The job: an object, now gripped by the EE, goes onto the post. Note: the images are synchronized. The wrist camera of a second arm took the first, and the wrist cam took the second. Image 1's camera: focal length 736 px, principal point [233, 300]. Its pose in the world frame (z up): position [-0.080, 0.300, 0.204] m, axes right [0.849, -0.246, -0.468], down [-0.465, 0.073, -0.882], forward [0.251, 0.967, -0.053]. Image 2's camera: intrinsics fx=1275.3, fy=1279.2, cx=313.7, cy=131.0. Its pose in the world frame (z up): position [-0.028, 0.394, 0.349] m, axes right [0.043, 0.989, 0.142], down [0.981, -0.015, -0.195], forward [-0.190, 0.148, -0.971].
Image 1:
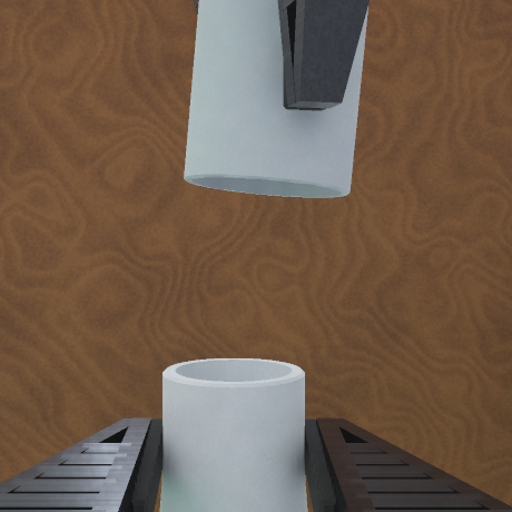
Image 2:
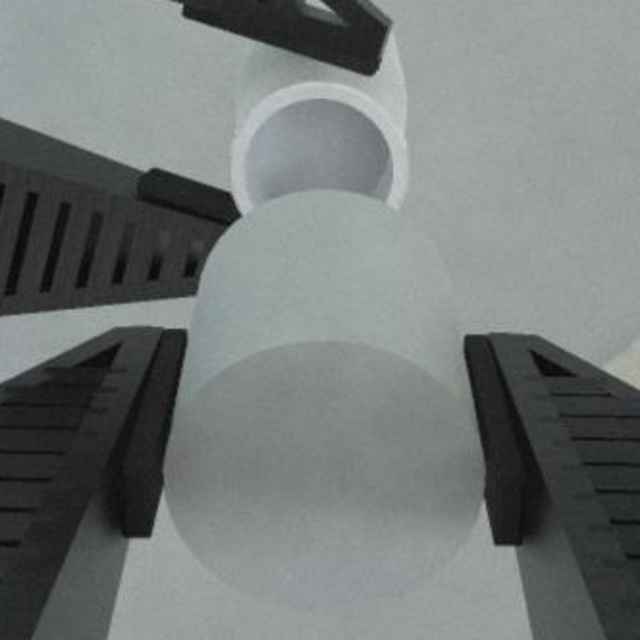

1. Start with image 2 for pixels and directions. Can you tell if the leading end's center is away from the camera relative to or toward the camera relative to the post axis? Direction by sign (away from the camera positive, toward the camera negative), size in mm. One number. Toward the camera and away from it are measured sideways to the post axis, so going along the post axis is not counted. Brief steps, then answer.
Image 2: leading end at [324, 305], post at [318, 171]
Image 1: leading end at [266, 187], post at [233, 369]
Let g be the gap along the axis, d the offset away from image 2's camera, and s the offset to the right in image 2
s ≈ 1.2 mm
In image 2 it looks 14.4 mm out along the axis: 0.29 g + 0.96 d - 0.01 s = 14.4
In image 1 it looks 29.9 mm out along the axis: 0.98 g + 0.05 d + 0.18 s = 29.9
Solving: g = 30.0 mm, d = 6.0 mm
Final answer: +6.0
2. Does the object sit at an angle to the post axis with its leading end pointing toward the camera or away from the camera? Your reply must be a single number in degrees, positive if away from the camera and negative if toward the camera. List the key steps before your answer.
If it were straight, the object would be seen about 23° from end-on
It's seen about 28° from end-on
Its back end leans 28 - 23 = 5° away from the camera, so its leading end points toward the camera
Final answer: -5
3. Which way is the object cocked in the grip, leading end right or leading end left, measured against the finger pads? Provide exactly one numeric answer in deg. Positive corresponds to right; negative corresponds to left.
0
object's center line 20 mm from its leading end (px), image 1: [277, 65]
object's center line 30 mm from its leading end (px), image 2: [324, 473]
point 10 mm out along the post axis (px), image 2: [317, 195]
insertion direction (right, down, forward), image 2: [0.02, -0.26, 0.96]
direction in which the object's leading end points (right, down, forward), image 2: [0.01, -0.35, 0.94]
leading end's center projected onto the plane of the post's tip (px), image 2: [326, 214]
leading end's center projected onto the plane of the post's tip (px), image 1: [265, 366]
